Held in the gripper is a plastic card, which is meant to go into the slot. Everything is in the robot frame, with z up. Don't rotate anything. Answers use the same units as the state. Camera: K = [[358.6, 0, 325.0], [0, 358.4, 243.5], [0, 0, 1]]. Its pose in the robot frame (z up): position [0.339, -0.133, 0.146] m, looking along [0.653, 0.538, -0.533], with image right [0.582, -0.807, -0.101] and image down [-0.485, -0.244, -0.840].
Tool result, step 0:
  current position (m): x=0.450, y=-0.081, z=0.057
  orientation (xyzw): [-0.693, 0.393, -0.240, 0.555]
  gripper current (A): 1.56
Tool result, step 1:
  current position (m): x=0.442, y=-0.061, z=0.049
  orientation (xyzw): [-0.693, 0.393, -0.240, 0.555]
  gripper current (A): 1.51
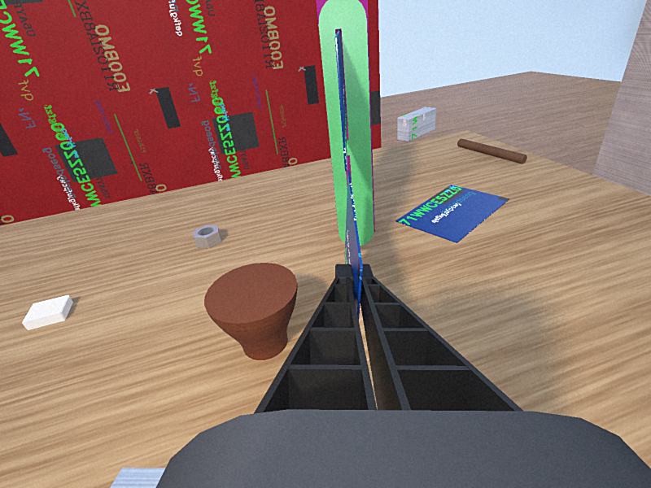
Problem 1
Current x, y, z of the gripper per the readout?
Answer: x=0.442, y=-0.061, z=0.049
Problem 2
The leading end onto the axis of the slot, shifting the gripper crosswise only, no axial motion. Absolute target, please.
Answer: x=0.443, y=-0.063, z=0.046
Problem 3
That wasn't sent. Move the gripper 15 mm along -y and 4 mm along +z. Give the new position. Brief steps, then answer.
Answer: Now at x=0.442, y=-0.061, z=0.049
Move by x=0.000, y=-0.015, z=0.004
x: 0.442 + 0.000 = 0.442
y: -0.061 - 0.015 = -0.076
z: 0.049 + 0.004 = 0.053
So: x=0.442, y=-0.076, z=0.053
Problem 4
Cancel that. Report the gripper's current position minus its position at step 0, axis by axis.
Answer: x=-0.008, y=0.020, z=-0.008
